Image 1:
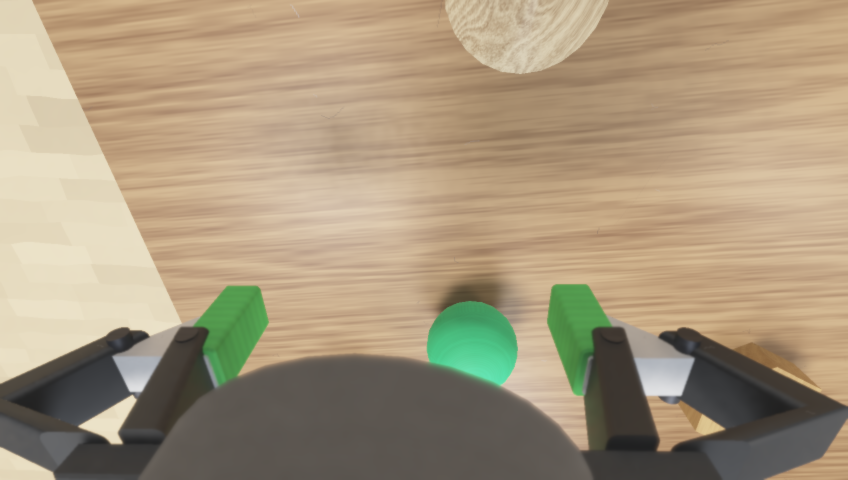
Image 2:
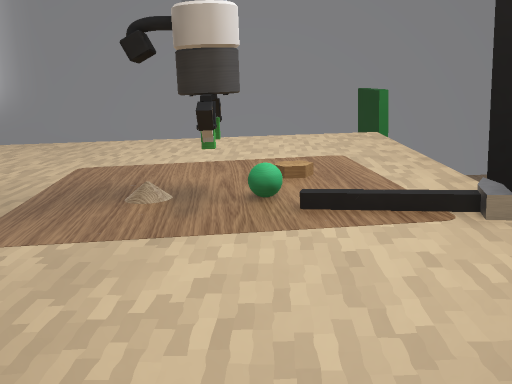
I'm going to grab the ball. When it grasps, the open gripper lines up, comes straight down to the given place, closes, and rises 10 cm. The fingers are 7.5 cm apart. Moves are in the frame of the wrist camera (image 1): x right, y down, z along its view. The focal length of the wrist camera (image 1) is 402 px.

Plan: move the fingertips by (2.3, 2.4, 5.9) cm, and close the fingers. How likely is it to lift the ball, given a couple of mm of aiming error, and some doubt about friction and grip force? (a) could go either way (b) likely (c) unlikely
b

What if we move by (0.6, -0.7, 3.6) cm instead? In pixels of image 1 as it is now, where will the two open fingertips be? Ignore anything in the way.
(322, 270) and (533, 268)

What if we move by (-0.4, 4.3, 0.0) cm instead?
(251, 466) and (534, 471)
